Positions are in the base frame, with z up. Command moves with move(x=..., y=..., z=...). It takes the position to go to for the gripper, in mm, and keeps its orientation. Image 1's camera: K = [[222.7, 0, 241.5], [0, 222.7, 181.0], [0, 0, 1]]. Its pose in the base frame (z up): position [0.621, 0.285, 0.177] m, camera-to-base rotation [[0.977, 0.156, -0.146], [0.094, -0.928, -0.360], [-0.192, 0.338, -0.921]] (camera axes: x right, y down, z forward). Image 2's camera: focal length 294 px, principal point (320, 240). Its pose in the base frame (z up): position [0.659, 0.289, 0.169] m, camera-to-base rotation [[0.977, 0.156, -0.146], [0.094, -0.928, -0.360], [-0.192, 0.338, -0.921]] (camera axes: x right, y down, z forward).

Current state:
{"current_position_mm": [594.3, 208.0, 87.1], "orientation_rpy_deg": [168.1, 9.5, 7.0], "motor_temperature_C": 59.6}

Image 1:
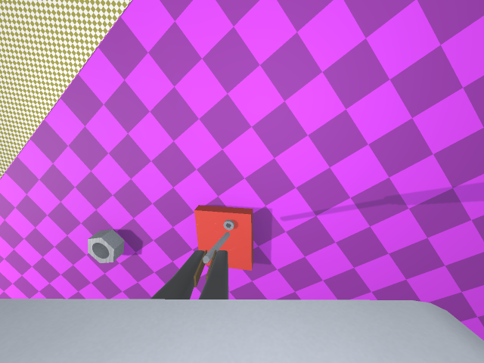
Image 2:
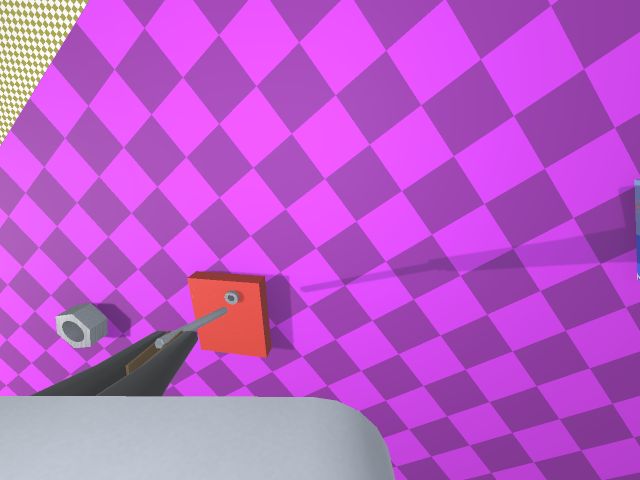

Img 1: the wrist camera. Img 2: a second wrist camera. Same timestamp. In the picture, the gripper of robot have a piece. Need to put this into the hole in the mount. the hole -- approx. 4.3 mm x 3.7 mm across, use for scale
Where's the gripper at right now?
[594.3, 208.0, 87.1]
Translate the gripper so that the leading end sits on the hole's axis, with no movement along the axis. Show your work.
Now at [594.3, 208.0, 87.1]
Move by [-2.2, -0.3, 0.0]
x: 594.3 - 2.2 = 592.1
y: 208.0 - 0.3 = 207.7
z: 87.1 + 0.0 = 87.1
So: move(x=592.1, y=207.7, z=87.1)
